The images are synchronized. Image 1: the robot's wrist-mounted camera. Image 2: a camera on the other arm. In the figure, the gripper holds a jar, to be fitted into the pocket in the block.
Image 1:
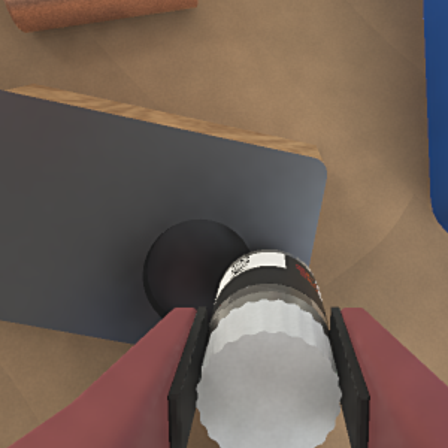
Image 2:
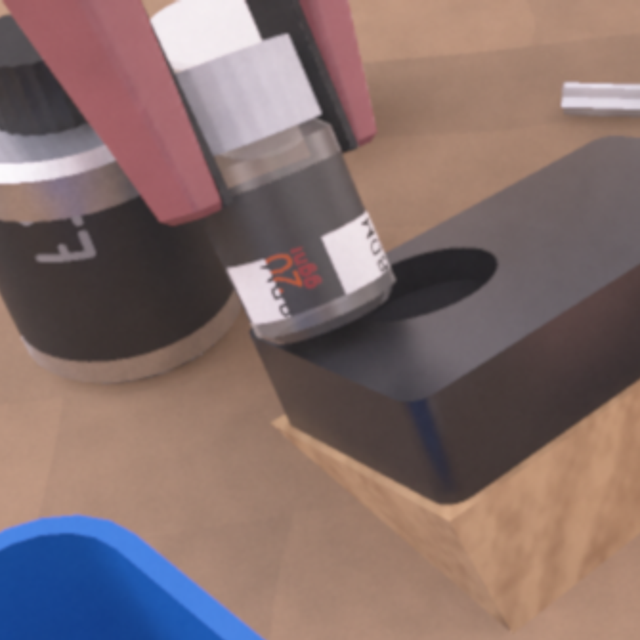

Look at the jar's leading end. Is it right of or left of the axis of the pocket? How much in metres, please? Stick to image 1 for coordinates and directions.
right, 0.0167 m
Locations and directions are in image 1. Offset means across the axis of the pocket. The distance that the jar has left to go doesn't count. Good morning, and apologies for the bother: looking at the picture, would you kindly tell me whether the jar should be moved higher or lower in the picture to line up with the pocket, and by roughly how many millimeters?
Higher, by 4.5 mm
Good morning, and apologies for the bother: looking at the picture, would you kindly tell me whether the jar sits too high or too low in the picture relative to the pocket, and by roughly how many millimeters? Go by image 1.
Too low, by 4.5 mm
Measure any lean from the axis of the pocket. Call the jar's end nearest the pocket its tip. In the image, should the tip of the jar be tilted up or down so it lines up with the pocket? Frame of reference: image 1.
down
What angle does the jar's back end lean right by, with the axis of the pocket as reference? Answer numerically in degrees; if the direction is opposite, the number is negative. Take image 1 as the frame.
-5
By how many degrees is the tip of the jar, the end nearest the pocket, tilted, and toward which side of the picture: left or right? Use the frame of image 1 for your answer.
5° to the right
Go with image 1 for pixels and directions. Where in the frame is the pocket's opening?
[199, 274]
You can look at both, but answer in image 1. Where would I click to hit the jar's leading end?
[268, 294]
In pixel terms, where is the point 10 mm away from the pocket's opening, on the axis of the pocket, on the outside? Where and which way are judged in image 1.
[196, 282]
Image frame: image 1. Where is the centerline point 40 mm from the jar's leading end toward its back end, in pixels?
[268, 393]
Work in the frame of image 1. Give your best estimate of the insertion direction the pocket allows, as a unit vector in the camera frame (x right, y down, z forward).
[-0.08, 0.03, 1.00]
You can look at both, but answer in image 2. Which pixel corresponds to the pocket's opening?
[421, 282]
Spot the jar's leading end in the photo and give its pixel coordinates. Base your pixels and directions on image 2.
[331, 317]
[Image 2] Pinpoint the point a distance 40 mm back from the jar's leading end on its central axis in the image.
[220, 71]
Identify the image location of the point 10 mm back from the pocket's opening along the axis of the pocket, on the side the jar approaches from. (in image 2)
[403, 228]
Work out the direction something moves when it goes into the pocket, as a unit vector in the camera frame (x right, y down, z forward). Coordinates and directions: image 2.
[0.23, 0.81, 0.54]
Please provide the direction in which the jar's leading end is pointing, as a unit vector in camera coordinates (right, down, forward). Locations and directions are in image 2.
[0.33, 0.87, 0.37]
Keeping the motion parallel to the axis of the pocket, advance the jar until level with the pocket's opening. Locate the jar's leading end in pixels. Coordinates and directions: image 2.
[335, 328]
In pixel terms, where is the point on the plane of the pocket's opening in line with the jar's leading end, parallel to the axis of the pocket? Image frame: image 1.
[268, 292]
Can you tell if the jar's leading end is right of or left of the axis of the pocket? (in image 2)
left
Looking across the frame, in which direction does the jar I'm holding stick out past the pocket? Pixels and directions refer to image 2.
To the left.
